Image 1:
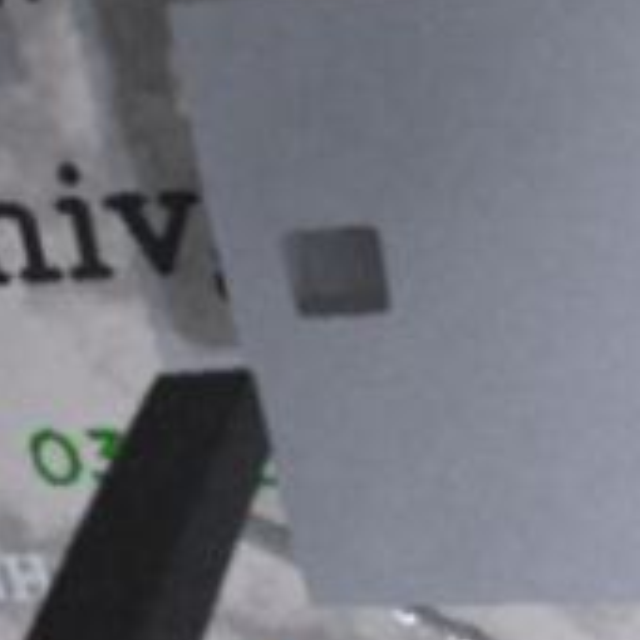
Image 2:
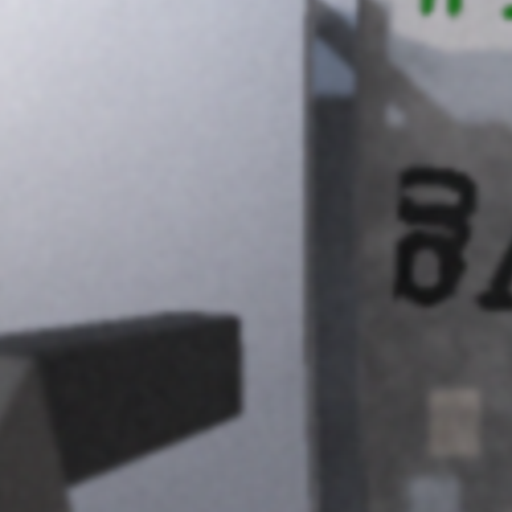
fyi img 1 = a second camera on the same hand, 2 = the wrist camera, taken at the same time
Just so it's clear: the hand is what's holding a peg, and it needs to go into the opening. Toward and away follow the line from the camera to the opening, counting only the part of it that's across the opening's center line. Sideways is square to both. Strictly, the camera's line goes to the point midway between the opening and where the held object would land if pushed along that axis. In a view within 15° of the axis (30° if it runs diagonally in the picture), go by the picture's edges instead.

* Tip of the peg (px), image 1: (213, 415)
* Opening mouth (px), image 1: (336, 273)
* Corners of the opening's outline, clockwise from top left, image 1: (278, 231), (378, 224), (392, 313), (296, 319)
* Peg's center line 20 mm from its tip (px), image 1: (157, 541)
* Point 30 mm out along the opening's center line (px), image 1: (274, 419)
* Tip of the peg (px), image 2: (193, 366)
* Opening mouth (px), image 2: (198, 359)
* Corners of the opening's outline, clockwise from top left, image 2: (154, 311), (242, 313), (244, 407), (156, 404)
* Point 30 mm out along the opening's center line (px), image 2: (114, 380)
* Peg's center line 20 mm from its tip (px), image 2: (129, 383)
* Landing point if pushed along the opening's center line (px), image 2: (257, 349)
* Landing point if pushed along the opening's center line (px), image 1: (274, 288)

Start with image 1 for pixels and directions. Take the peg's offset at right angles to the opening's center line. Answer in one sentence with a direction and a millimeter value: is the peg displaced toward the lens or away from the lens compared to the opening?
It is displaced 6 mm away from the lens.

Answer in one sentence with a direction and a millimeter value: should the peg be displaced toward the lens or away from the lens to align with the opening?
It should be displaced 6 mm toward the lens.

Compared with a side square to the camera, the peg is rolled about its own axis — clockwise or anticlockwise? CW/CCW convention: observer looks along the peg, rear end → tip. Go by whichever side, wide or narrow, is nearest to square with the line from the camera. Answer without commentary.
Anticlockwise
